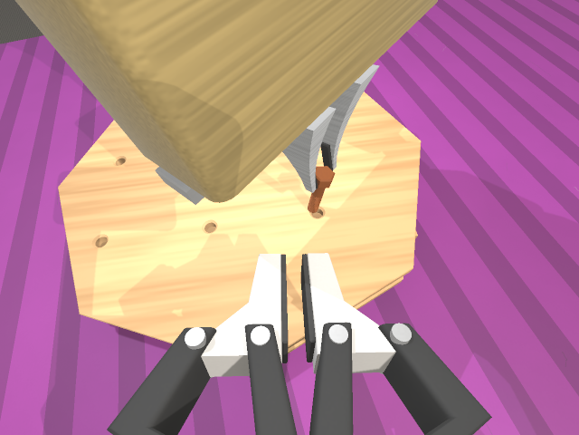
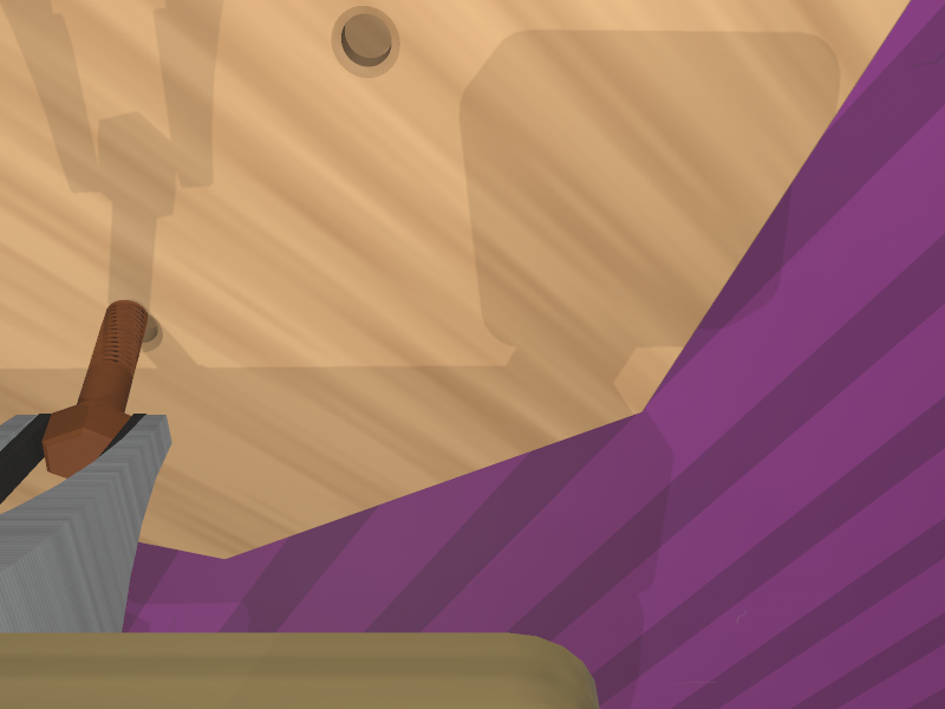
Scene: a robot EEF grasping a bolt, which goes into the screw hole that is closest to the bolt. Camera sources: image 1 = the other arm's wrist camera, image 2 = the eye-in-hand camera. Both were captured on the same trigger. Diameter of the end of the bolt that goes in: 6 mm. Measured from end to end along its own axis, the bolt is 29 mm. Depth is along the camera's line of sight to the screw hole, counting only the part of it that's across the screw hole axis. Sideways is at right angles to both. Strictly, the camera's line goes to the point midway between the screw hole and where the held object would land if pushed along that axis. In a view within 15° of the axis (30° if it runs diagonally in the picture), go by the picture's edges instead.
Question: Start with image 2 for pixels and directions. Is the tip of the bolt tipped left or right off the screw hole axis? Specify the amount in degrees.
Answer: 9° left
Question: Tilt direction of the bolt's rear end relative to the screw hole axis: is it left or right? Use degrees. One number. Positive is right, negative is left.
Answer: 9
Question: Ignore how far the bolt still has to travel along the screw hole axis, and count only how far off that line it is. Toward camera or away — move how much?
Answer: 3 mm away from the camera.
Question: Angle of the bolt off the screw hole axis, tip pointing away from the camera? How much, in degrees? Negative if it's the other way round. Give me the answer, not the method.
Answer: 0
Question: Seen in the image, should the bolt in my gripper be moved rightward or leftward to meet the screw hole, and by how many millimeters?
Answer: Rightward, 2 mm
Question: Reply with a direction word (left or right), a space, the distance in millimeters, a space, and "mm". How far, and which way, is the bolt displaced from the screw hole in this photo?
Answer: left 2 mm
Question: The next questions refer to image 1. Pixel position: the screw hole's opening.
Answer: (317, 212)
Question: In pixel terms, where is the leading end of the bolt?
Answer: (312, 208)
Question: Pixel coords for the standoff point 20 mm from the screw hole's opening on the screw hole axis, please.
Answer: (318, 190)
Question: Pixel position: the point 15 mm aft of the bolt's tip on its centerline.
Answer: (318, 191)
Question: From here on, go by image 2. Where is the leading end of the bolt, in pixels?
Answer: (127, 314)
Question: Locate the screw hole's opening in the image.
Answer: (134, 330)
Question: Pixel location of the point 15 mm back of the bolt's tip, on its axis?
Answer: (108, 381)
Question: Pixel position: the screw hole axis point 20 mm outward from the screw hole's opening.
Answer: (84, 413)
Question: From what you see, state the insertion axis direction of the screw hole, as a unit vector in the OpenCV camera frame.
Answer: [-0.04, -0.58, 0.81]
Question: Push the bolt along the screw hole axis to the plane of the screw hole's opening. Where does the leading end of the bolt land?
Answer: (128, 312)
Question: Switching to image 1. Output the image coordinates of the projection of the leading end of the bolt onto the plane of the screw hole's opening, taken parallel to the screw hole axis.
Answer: (312, 209)
